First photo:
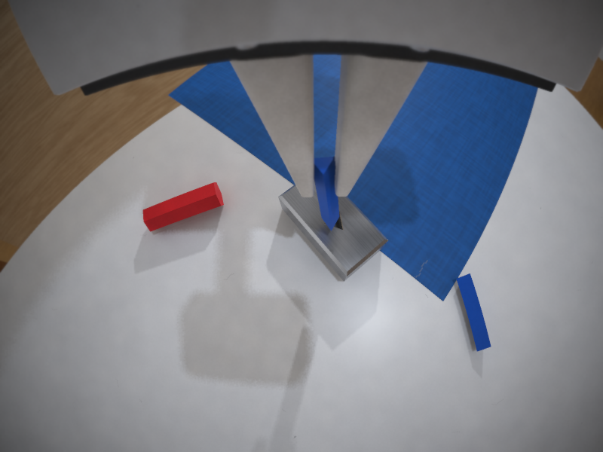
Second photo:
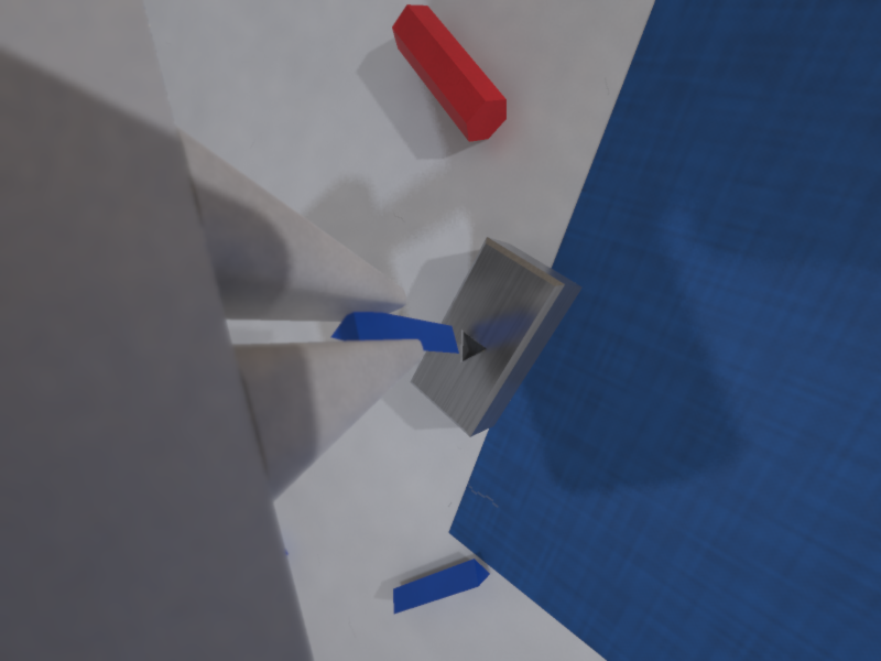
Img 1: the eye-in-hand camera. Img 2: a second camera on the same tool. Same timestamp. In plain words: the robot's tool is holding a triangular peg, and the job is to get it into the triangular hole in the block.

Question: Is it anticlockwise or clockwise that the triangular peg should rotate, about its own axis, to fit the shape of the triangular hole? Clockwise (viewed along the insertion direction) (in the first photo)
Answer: Anticlockwise

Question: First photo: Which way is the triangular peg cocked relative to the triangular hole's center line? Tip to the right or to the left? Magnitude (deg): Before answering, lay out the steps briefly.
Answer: Tip at [330, 221]
30 mm back along its center line: [325, 185]
If it were straight, that would be at [333, 192]
The difference has a component of 8.3 px to the left
At about 2.72 px/mm, that's 8.3 / 2.72 = 3.1 mm
Its back end leans asin(3.1 / 30) = 6° that way, so its tip points to the right
Final answer: 6 deg right

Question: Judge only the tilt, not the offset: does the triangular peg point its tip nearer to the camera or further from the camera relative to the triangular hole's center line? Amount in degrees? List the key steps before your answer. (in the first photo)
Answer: Tip at [330, 221]
30 mm back along its center line: [325, 185]
If it were straight, that would be at [333, 192]
The difference has a component of 6.9 px further from the camera
At about 2.4 px/mm, that's 6.9 / 2.4 = 2.9 mm
Its back end leans asin(2.9 / 30) = 6° that way, so its tip points nearer to the camera
Final answer: 6 deg nearer

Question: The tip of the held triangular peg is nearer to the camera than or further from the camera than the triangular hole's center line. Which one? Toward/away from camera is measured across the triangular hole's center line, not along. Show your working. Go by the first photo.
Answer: The first photo: tip at [330, 221], triangular hole at [335, 221]
The second photo: tip at [448, 342], triangular hole at [469, 347]
Let g be the gap along the axis, d the offset away from the first photo's camera, and s the offset to the right in the first photo
s ≈ -2.4 mm
In the first photo it looks -0.3 mm out along the axis: 0.36 g + 0.93 d + 0.02 s = -0.3
In the second photo it looks 5.9 mm out along the axis: 0.51 g - 0.86 d - 0.02 s = 5.9
Solving: g = 6.7 mm, d = -2.9 mm
Final answer: Nearer

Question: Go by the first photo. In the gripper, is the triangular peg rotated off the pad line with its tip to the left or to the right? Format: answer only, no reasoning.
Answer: Right
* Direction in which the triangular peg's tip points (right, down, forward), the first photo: [0.15, 0.43, 0.89]
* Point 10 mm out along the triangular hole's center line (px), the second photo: [451, 349]
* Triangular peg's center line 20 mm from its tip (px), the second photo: [410, 337]
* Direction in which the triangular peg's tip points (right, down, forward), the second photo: [0.49, 0.08, 0.87]
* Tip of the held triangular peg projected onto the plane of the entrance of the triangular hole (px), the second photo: [460, 340]
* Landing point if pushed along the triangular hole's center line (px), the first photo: [330, 226]
